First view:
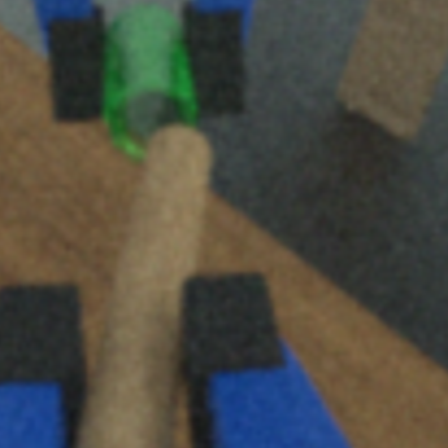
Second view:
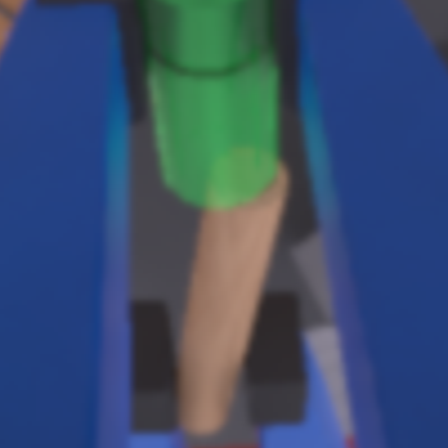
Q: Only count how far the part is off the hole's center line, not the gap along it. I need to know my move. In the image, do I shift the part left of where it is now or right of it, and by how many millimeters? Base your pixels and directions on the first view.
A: Left of it, 3.6 mm

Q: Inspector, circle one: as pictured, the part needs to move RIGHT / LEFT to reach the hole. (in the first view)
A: Left

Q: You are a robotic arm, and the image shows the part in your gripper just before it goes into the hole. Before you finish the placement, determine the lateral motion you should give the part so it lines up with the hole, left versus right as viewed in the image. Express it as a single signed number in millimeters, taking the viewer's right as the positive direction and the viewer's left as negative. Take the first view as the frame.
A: -3.6 mm

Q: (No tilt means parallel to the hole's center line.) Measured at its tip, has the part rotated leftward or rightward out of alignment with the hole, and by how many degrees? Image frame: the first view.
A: Rightward, 8.1°

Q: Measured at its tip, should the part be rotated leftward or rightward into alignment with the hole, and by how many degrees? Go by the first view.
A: Leftward, 8.1°

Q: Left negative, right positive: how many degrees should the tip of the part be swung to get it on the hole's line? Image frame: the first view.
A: -8.1°

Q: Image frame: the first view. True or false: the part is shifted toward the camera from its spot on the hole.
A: False

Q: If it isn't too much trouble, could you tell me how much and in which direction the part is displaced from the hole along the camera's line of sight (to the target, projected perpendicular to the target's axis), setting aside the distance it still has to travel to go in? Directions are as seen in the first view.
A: 2.5 mm away from the camera
